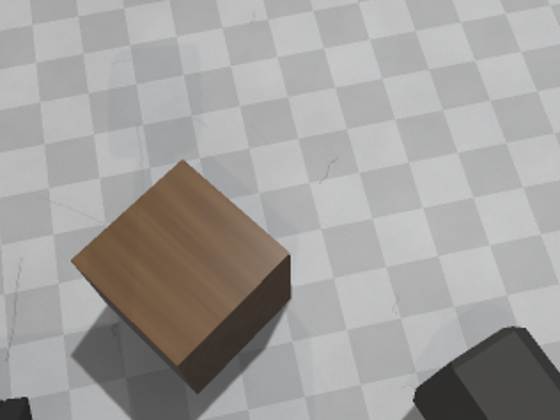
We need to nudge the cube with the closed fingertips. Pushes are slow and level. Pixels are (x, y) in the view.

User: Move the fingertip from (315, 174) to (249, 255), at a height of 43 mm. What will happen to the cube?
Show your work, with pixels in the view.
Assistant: In the view, it goes mostly down.
The center of mass is at (190, 281). Projected to the push's height, it's at (183, 264).
The push's line passes right of the center of mass.
Pushing down, right of the center of mass, turns it clockwise.
Answer: It slides, and turns clockwise by about 30° (seen from above).
